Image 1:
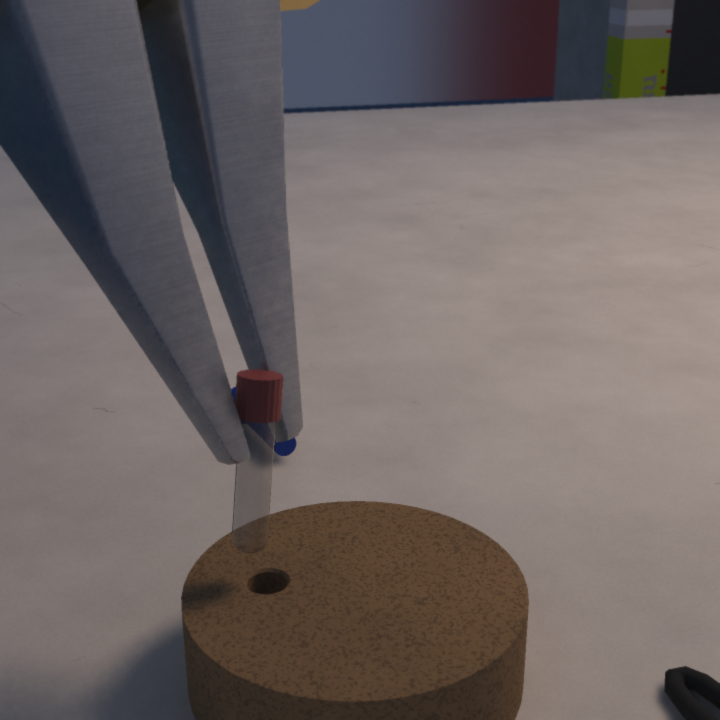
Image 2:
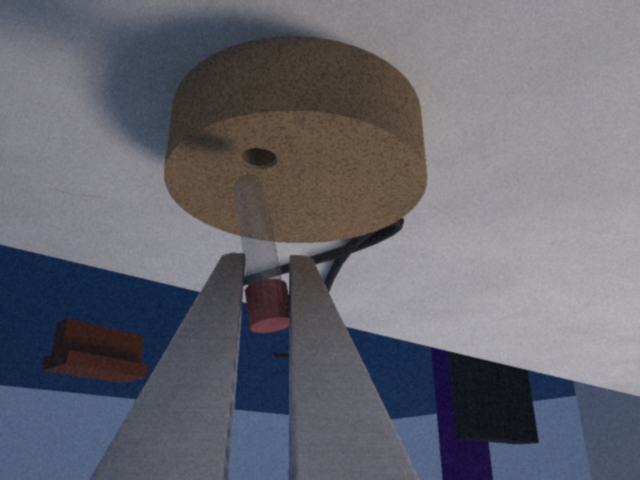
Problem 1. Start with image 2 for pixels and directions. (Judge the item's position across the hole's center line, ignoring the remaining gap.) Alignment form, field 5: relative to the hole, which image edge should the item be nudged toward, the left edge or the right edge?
Right edge
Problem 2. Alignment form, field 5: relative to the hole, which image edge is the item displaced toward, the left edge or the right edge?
Left edge
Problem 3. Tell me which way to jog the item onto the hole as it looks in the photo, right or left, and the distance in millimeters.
Right, 2.6 millimeters
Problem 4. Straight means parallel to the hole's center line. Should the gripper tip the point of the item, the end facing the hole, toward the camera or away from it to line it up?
Toward the camera
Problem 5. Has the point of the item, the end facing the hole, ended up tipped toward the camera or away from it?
Away from it
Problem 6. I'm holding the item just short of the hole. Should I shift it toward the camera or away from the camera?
I should shift it away from the camera.
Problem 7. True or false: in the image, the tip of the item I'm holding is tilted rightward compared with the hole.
False
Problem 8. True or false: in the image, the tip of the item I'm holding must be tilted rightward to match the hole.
True
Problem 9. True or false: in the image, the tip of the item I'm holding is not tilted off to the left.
False
